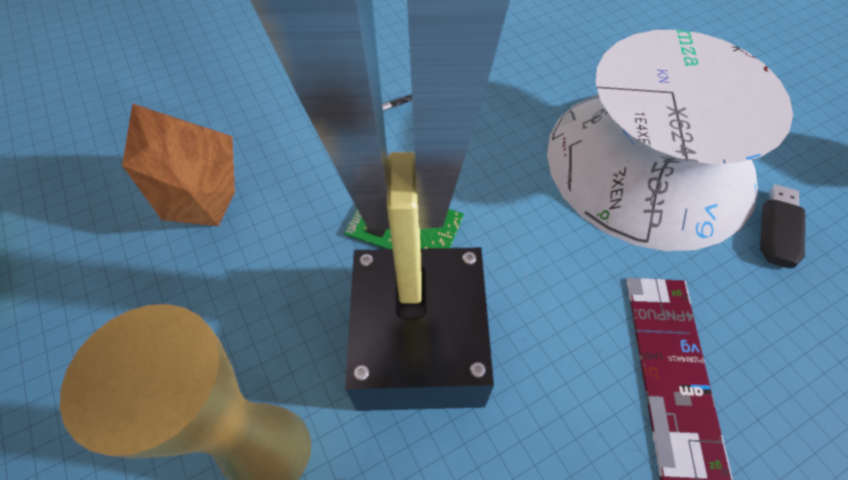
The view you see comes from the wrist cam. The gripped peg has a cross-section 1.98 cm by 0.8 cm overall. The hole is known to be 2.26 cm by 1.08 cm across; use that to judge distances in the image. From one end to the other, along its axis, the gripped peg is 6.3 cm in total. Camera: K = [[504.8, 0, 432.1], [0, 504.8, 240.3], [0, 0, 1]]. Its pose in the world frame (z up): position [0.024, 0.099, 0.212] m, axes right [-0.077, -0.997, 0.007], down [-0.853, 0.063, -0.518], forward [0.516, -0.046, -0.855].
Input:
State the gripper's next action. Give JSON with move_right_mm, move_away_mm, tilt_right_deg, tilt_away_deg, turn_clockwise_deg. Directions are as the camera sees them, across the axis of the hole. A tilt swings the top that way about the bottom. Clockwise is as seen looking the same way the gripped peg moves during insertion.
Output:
{"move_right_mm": -0.1, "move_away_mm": -1.0, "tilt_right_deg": 0, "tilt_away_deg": 0, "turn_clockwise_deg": 0}
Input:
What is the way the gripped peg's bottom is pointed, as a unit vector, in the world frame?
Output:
[0.00, -0.01, -1.00]
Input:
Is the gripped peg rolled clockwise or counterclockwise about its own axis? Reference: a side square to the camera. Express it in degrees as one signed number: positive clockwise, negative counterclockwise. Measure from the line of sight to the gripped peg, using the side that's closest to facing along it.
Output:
3.9
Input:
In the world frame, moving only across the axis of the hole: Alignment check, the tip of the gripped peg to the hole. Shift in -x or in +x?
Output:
-x
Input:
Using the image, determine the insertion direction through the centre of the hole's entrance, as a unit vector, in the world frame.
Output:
[0.00, 0.00, -1.00]
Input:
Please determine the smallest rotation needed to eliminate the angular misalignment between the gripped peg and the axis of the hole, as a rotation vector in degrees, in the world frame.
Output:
[0, 0, 0]
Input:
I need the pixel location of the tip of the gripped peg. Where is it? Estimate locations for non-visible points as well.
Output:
x=410, y=280
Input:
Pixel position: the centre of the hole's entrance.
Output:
x=410, y=290
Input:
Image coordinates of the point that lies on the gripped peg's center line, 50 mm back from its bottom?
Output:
x=404, y=203
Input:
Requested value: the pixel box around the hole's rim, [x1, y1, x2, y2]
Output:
[396, 264, 425, 317]
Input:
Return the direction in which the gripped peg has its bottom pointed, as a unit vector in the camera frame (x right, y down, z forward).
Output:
[0.00, 0.52, 0.86]
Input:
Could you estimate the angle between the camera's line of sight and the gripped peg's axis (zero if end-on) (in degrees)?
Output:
26.9°
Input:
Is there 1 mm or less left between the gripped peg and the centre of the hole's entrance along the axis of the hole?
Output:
No
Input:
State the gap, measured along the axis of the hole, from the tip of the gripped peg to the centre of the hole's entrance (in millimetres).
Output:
7 mm
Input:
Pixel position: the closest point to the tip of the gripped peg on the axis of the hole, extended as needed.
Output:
x=410, y=282
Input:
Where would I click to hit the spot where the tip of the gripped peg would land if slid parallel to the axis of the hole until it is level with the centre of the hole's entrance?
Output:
x=410, y=287
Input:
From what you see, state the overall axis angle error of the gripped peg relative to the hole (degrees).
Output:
0.4°
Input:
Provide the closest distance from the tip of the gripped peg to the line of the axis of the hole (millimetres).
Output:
1 mm
